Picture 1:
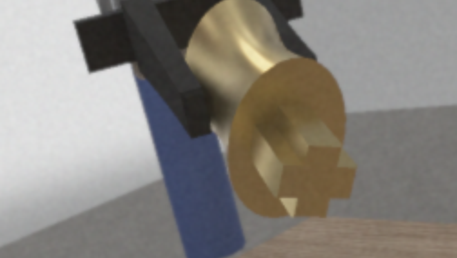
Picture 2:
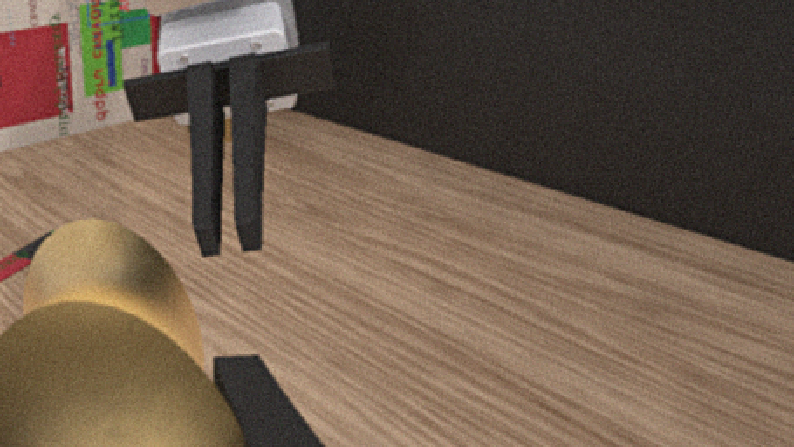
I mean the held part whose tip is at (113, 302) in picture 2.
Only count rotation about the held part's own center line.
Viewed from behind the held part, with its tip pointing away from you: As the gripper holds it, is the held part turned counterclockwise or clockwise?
Counterclockwise
